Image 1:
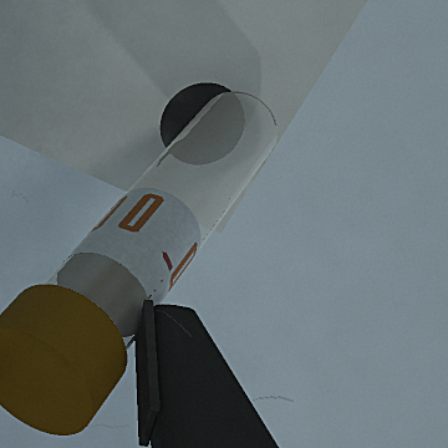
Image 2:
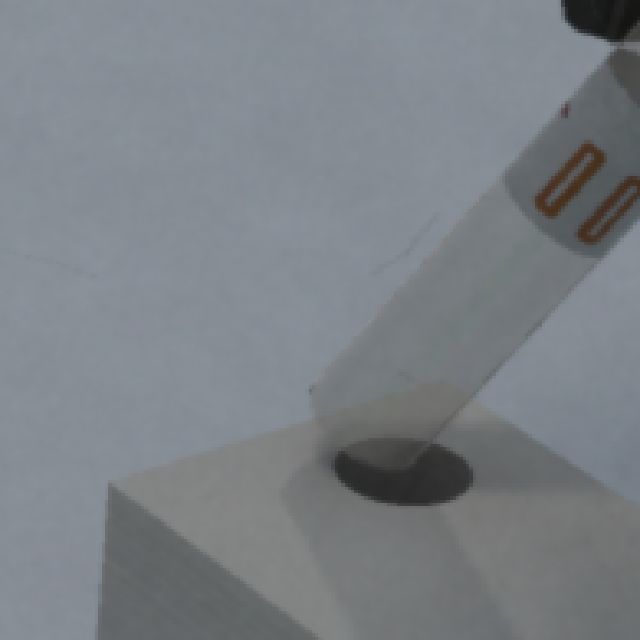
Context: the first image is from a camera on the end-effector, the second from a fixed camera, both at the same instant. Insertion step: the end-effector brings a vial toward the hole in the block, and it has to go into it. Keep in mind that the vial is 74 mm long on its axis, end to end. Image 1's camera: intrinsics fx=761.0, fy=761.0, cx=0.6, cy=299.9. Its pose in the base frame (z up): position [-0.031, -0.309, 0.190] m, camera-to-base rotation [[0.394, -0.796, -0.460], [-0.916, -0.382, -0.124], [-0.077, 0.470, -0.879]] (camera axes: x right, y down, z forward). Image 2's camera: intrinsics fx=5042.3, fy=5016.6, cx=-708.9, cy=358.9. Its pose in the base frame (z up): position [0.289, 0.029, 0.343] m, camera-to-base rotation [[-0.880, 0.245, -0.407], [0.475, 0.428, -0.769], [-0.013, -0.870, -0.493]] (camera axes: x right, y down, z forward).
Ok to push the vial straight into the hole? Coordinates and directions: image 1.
Not yet. Tilt the vial's back end 29° right and 13° up in the image, pivoting on its tip. Move the vial 6.1 mm left and 0.7 mm down in the image. Then push it straight in.
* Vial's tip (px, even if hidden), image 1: (239, 126)
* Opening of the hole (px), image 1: (202, 124)
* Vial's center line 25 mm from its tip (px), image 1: (185, 193)
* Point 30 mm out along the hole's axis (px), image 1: (232, 176)
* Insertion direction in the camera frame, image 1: [0.08, -0.47, 0.88]
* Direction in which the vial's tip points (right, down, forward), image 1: [0.55, -0.58, 0.61]
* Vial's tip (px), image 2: (355, 430)
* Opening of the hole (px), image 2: (403, 471)
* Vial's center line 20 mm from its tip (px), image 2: (464, 311)
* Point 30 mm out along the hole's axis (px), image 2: (428, 241)
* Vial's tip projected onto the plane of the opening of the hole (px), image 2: (352, 457)
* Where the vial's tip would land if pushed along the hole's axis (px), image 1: (235, 121)
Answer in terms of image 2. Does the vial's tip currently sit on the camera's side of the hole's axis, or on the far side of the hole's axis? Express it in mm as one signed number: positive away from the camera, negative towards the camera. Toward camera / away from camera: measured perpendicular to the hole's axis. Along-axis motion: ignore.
+1.9
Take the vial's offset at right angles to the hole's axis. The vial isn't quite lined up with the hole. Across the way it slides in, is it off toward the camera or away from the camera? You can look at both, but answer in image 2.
away
